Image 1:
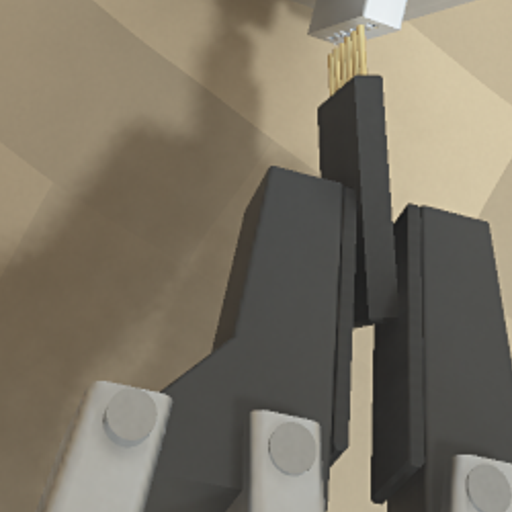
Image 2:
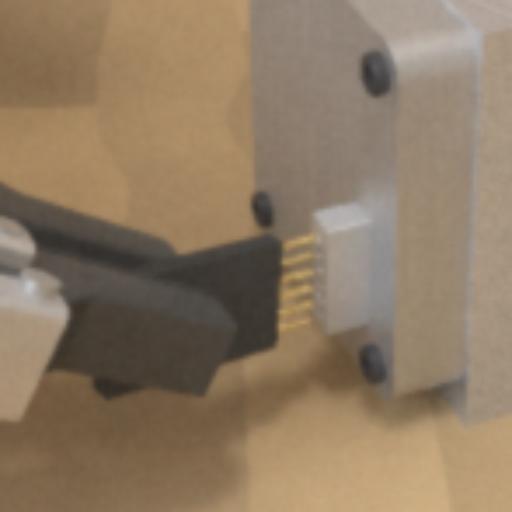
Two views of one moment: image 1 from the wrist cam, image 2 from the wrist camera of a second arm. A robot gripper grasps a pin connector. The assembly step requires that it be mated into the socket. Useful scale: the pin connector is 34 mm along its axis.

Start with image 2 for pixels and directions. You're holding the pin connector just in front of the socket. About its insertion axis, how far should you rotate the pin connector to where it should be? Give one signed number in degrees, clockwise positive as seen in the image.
+7.5°

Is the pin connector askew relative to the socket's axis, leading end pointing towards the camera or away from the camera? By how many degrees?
17.0° away

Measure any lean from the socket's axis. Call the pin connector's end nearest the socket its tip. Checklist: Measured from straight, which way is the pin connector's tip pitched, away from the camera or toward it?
The tip is pitched 17.0° away from the camera.

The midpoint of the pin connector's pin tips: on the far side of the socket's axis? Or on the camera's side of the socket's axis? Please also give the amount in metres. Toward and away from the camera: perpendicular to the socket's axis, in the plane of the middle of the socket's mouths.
0.0007 m to the far side

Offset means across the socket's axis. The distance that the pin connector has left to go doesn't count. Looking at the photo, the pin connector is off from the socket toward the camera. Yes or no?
No
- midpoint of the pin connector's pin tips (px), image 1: (345, 40)
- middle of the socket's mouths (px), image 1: (351, 32)
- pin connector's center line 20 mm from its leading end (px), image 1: (354, 201)
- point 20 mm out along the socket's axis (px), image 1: (313, 188)
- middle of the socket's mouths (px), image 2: (319, 274)
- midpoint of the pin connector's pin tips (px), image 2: (311, 279)
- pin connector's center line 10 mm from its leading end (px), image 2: (253, 296)
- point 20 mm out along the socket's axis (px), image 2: (183, 310)
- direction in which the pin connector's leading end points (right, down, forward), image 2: [0.71, -0.17, 0.68]
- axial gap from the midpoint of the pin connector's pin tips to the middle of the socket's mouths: 0.0011 m
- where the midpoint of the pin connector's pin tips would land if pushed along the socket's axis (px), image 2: (319, 277)
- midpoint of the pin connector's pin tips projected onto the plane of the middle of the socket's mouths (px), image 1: (347, 32)
